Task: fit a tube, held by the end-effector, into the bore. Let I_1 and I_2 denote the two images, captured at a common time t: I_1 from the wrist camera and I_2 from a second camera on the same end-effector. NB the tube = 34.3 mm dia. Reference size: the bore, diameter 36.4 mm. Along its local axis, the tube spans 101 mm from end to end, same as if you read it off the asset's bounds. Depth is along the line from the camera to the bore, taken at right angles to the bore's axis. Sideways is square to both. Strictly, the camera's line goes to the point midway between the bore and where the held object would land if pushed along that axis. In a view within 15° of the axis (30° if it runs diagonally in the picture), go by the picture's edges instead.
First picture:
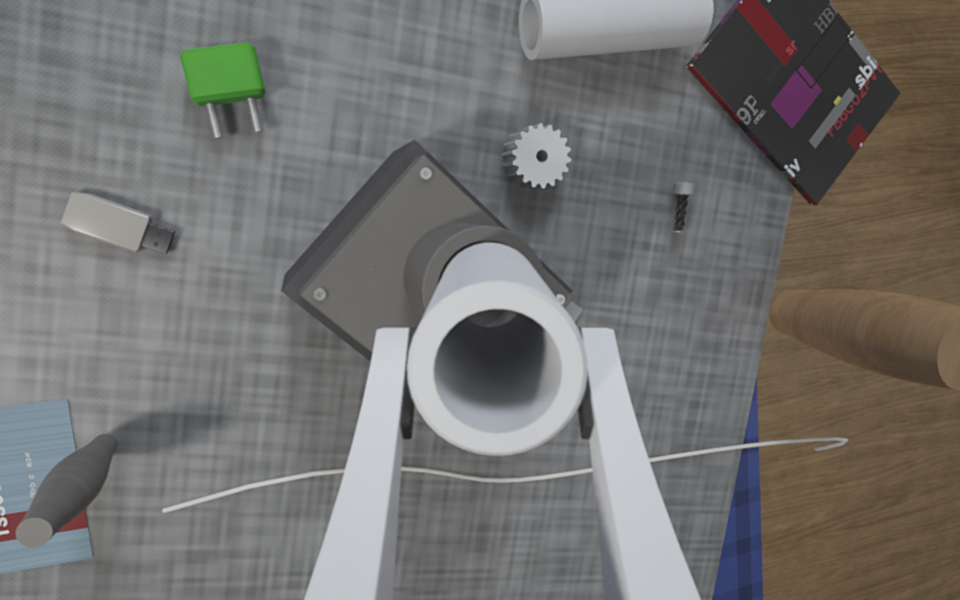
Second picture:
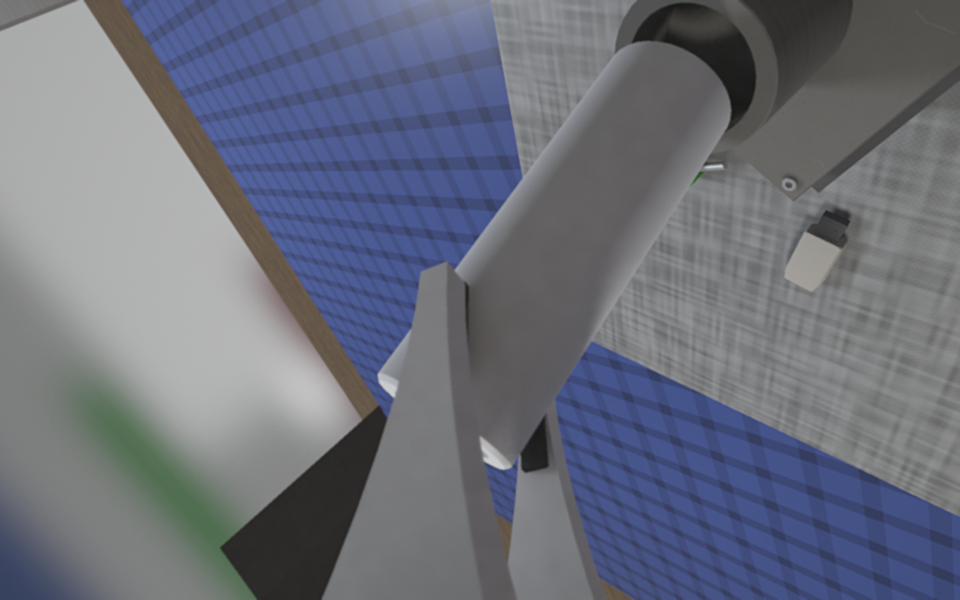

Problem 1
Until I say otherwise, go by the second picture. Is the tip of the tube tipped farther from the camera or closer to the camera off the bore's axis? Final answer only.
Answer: closer
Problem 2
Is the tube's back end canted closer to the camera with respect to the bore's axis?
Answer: no
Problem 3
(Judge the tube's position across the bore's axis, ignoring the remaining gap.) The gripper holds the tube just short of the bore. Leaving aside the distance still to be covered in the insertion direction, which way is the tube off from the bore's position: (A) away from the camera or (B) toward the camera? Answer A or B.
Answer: A
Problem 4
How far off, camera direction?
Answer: 2 mm too far from the camera.
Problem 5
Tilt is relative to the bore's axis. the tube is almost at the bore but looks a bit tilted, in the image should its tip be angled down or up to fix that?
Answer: its tip should be angled down.
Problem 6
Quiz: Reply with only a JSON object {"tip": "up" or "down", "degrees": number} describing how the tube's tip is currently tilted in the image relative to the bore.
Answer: {"tip": "up", "degrees": 13}
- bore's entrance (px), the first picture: [486, 290]
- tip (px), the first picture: [489, 292]
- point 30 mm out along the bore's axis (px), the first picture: [512, 302]
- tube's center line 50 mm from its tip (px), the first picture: [492, 320]
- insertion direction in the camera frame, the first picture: [-0.27, -0.15, 0.95]
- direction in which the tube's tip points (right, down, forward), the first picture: [0.00, -0.16, 0.99]
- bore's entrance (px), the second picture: [688, 74]
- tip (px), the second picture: [665, 98]
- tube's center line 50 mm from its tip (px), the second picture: [565, 244]
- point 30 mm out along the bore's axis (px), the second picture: [623, 127]
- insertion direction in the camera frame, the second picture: [0.67, -0.59, 0.45]
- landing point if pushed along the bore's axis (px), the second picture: [686, 80]
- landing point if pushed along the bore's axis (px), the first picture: [481, 288]
